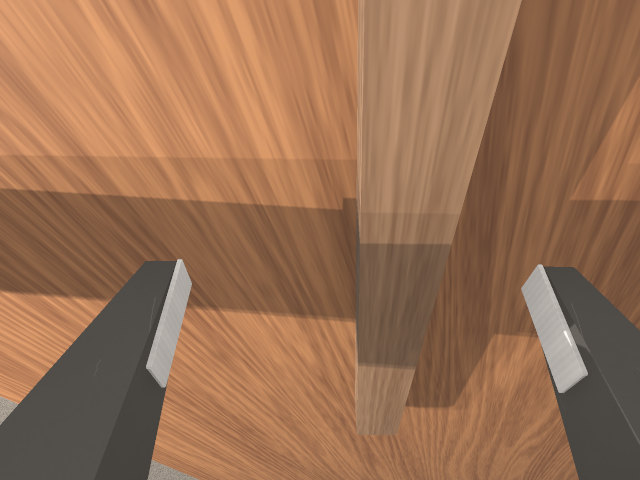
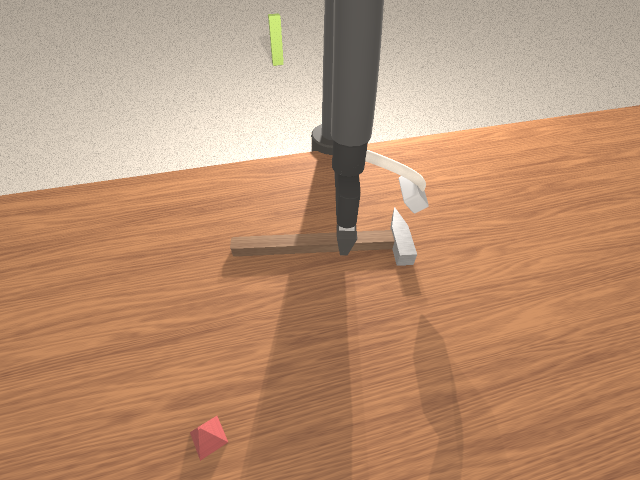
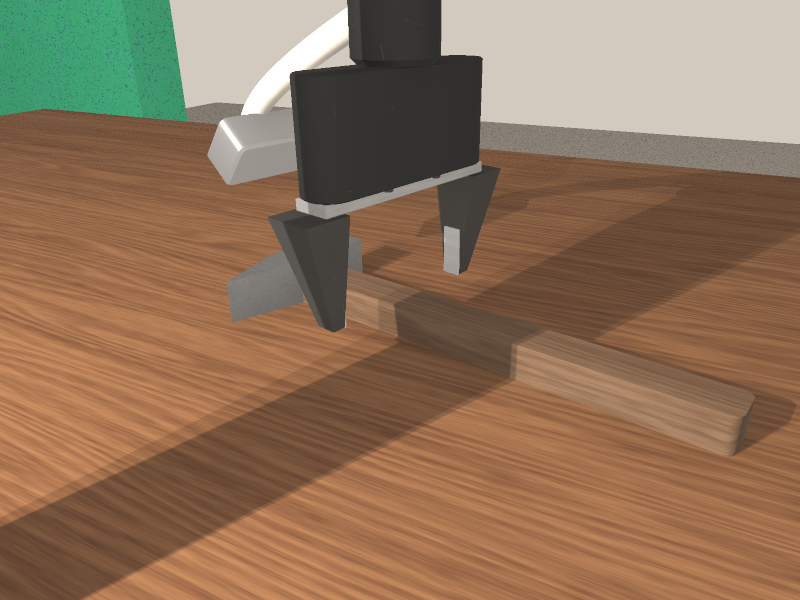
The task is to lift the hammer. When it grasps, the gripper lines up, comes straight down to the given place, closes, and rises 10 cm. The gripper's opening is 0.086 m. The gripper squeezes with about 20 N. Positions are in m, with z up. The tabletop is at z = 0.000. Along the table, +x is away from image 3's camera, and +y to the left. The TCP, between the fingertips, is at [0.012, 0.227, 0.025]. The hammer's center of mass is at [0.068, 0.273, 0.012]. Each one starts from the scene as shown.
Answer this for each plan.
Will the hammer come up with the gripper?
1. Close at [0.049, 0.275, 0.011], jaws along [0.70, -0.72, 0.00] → Yes.
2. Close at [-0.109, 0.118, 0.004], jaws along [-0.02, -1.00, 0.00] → No.
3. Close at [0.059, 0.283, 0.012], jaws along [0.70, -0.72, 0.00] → Yes.
